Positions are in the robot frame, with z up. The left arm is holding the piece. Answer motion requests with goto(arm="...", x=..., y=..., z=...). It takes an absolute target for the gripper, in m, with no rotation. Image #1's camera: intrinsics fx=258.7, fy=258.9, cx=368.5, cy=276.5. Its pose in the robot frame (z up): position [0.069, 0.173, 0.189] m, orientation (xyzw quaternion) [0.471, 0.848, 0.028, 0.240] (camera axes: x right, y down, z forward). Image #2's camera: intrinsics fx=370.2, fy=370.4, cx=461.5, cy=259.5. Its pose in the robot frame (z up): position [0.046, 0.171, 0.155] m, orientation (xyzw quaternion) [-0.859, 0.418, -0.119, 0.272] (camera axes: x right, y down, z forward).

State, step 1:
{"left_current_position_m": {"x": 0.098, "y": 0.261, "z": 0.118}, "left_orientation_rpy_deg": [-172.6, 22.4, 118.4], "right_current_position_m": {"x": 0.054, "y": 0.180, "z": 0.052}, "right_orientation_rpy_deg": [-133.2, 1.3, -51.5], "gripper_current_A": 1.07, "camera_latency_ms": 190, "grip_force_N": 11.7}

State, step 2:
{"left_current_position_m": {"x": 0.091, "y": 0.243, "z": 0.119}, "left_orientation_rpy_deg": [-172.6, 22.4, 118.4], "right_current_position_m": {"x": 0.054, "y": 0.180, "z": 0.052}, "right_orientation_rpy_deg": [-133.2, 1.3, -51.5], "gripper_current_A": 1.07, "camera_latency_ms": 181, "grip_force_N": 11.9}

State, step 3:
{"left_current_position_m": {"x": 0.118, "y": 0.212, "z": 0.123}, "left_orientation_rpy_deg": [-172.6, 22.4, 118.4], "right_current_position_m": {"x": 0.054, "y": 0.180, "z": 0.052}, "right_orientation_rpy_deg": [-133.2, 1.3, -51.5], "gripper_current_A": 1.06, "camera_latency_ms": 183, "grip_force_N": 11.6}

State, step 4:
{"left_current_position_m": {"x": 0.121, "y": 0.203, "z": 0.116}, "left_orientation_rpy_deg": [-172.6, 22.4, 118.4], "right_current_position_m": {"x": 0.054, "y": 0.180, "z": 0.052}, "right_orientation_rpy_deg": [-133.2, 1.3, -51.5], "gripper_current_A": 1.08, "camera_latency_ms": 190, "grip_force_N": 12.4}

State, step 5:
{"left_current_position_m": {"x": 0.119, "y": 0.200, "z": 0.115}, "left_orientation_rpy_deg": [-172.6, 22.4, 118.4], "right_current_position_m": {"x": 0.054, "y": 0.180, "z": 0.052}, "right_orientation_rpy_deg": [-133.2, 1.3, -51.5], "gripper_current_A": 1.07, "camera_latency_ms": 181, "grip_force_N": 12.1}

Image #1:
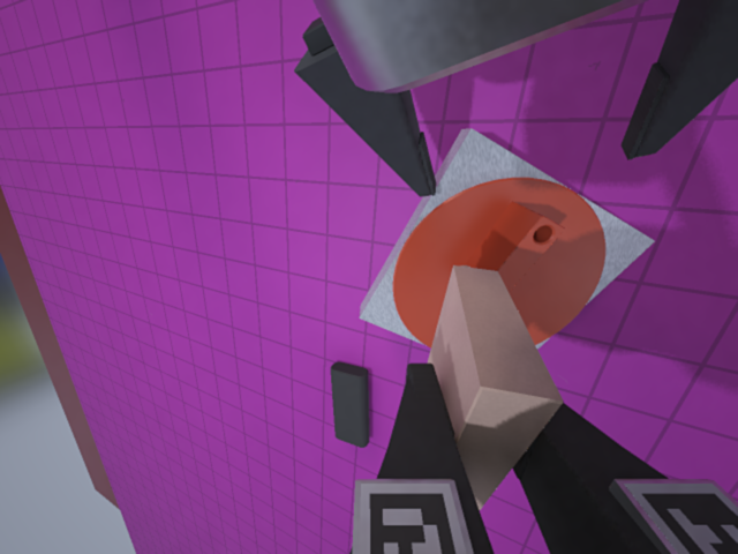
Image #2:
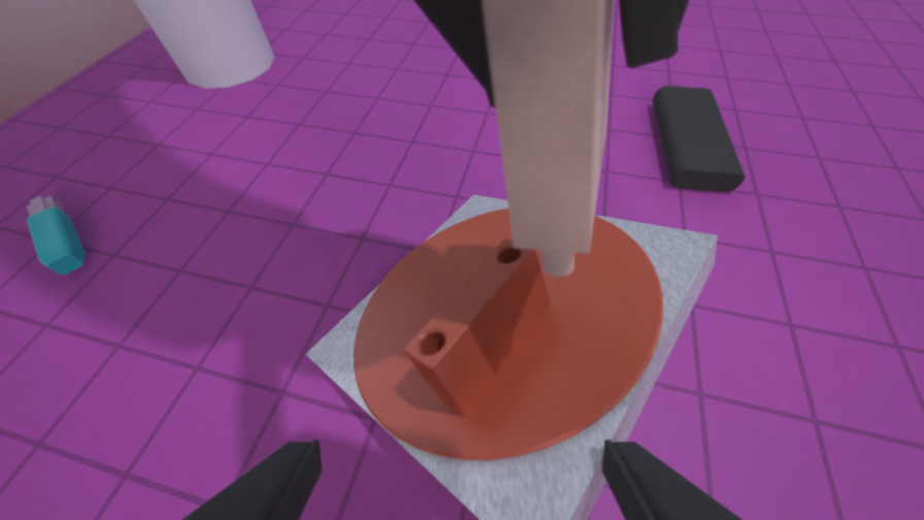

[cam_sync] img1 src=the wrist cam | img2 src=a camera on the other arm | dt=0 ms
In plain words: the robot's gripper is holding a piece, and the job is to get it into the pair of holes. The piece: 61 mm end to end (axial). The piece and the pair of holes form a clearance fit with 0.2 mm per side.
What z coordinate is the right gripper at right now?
0.052 m
